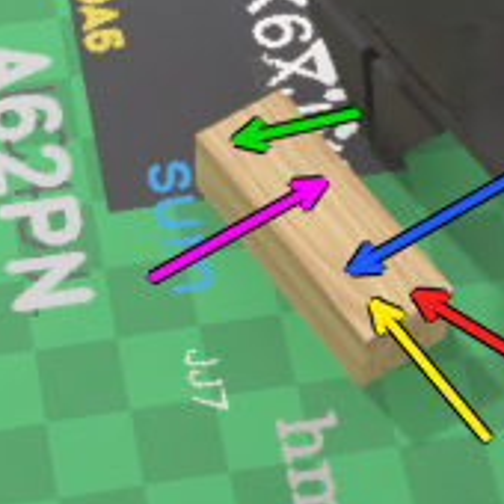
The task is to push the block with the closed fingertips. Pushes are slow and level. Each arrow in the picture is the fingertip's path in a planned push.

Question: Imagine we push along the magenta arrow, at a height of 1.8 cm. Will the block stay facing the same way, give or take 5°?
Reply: No
